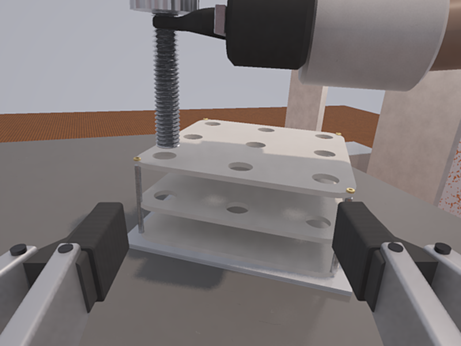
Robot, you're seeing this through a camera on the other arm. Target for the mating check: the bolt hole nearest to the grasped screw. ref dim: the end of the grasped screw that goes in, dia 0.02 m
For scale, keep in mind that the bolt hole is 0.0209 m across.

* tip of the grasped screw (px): (168, 145)
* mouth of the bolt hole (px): (164, 155)
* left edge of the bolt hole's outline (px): (152, 155)
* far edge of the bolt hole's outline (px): (164, 151)
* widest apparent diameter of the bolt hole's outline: 24 px
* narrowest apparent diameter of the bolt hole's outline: 8 px
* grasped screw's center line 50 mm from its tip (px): (166, 83)
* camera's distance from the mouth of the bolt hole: 28.2 cm
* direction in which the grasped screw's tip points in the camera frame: [-0.05, 0.92, 0.39]
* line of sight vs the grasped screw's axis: 72°
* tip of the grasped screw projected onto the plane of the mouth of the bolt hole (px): (168, 159)
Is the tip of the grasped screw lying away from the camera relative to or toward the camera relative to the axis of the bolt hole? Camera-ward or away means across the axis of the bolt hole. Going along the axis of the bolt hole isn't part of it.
toward
